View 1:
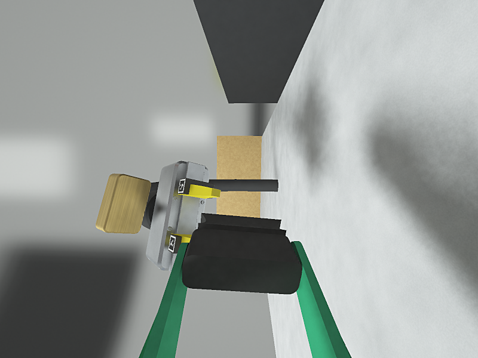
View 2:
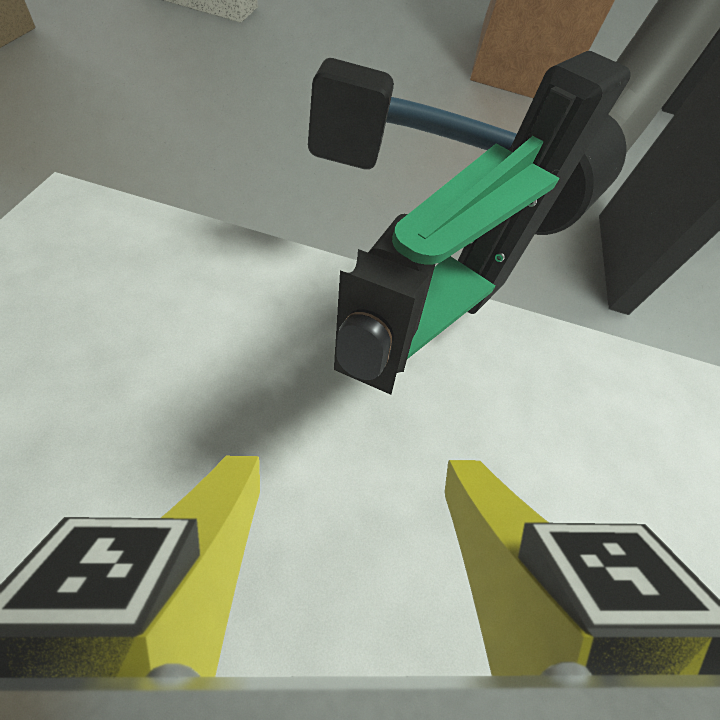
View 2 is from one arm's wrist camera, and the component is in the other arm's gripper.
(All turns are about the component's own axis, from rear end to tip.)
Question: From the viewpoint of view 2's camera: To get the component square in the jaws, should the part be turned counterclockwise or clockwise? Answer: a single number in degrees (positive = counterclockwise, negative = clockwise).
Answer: -6
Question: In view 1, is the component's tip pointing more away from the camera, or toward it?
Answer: Away
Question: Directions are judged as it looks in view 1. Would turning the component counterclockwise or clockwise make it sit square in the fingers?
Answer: Counterclockwise
